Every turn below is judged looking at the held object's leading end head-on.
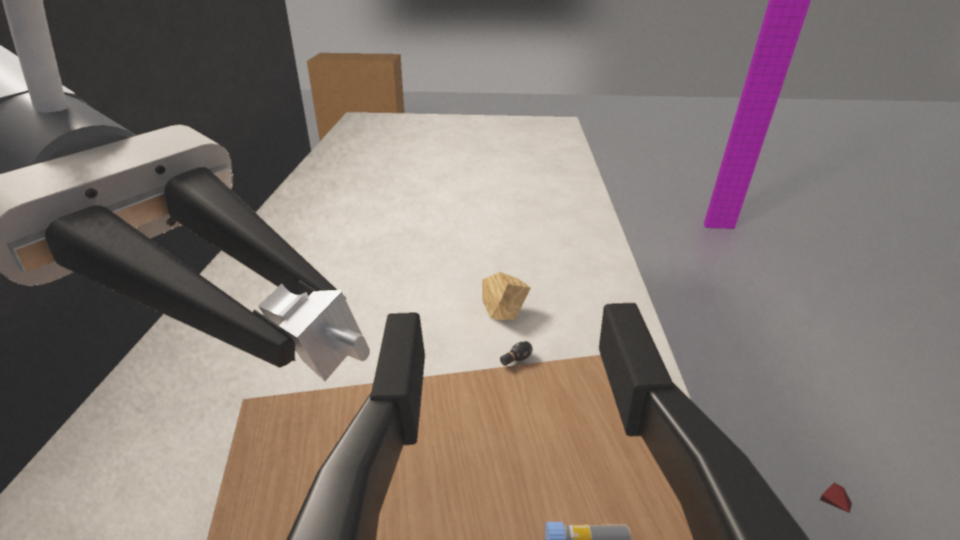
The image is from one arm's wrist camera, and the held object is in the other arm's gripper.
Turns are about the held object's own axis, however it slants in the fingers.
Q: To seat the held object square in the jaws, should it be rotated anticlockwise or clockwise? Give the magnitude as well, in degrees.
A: clockwise, 13 deg
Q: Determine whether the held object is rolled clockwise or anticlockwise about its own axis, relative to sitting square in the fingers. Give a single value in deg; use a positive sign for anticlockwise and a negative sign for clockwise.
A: 13
